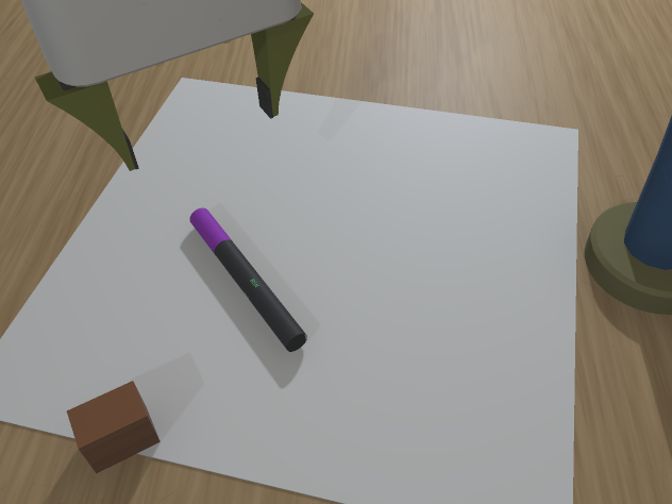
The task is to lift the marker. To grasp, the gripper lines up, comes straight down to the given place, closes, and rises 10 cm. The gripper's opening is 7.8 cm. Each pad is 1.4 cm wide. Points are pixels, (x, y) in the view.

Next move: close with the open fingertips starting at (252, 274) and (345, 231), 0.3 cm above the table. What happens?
A finger hits the marker on the way in.
